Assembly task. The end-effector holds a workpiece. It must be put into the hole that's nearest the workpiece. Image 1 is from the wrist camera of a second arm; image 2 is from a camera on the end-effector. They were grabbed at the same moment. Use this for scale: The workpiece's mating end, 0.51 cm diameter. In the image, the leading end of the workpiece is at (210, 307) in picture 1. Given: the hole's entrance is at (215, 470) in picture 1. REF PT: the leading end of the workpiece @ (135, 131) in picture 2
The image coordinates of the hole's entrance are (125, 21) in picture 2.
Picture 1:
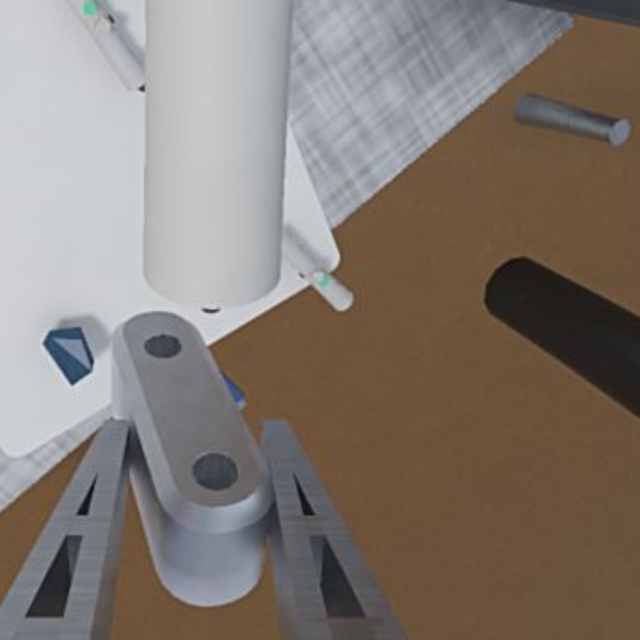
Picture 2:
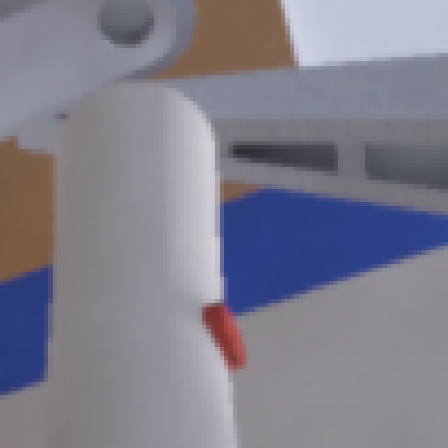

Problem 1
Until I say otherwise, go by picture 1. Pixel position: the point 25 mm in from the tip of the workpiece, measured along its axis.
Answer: (217, 76)

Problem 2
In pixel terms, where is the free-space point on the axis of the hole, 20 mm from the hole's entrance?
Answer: (227, 344)

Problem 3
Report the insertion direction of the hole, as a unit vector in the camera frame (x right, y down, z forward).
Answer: [-0.05, 0.88, 0.47]

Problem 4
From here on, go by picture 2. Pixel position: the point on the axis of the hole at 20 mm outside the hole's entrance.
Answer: (126, 89)

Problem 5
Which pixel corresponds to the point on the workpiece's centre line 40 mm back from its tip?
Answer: (137, 377)

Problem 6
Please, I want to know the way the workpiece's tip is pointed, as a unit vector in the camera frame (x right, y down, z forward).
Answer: [-0.01, -0.33, 0.94]

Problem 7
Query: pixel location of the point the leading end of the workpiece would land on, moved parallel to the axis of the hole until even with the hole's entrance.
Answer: (133, 40)

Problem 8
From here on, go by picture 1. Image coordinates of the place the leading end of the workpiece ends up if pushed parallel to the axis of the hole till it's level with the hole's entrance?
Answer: (198, 473)

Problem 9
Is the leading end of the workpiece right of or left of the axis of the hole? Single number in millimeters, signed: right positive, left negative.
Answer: -2.1

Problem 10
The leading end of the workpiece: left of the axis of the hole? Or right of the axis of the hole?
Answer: Left

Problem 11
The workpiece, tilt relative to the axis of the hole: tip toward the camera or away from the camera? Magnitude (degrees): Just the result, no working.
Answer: 0°

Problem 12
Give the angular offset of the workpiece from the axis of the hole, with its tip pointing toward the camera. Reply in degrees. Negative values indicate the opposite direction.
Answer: 0

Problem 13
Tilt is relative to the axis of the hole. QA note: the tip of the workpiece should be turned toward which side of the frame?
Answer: Left

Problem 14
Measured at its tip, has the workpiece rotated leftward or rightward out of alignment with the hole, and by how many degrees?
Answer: Rightward, 2°

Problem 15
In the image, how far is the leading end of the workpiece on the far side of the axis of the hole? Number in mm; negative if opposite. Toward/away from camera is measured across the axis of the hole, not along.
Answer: -0.7

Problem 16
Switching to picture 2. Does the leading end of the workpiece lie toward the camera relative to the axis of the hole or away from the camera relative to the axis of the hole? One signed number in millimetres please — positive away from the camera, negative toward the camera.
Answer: 2.1

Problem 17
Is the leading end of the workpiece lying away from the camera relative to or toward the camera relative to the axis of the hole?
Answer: Away

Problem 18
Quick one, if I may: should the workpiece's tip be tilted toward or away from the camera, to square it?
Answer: Away
